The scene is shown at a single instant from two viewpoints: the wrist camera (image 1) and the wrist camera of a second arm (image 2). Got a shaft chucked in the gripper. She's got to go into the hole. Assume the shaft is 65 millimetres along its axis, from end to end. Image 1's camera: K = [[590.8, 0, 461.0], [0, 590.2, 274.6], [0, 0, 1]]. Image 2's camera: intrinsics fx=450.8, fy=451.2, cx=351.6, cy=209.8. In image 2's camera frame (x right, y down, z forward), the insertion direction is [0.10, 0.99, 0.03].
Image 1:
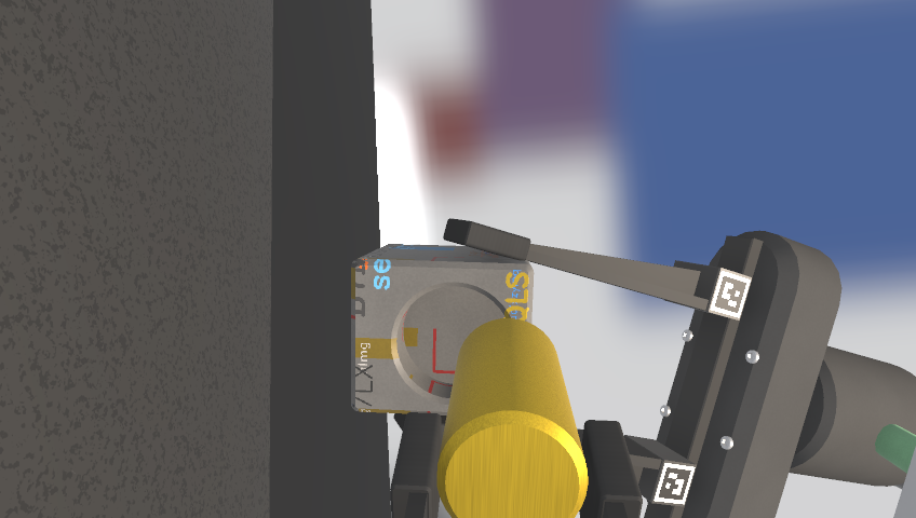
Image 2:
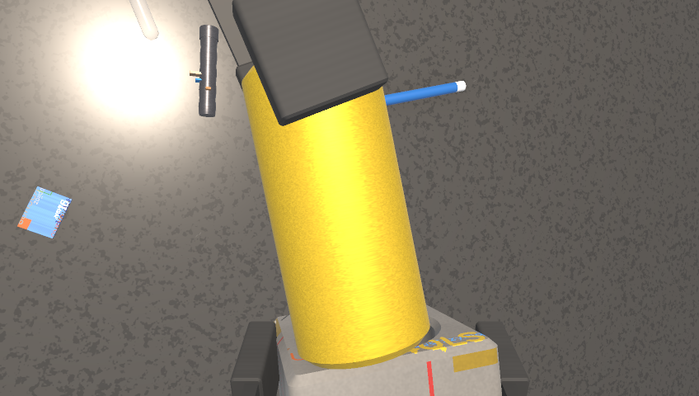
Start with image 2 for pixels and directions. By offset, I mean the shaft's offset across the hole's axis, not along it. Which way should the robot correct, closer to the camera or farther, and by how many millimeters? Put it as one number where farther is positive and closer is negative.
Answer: +18 mm

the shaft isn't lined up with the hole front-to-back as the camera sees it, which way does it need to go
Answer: back, away from the camera

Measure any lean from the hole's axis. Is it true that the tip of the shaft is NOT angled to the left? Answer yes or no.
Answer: yes

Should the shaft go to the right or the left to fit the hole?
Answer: It should go to the right.

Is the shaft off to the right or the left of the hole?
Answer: It's off to the left.
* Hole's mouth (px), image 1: [453, 344]
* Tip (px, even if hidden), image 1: [507, 364]
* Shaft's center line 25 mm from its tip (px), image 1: [508, 399]
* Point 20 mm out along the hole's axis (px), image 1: [449, 362]
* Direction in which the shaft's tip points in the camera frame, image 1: [0.06, -0.23, 0.97]
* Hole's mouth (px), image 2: [367, 330]
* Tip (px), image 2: [365, 343]
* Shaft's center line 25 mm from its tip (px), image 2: [343, 238]
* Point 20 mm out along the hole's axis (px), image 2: [359, 257]
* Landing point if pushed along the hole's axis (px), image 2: [366, 353]
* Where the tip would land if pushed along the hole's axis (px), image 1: [507, 362]

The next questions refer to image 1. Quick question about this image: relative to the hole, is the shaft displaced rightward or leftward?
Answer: It's displaced rightward.
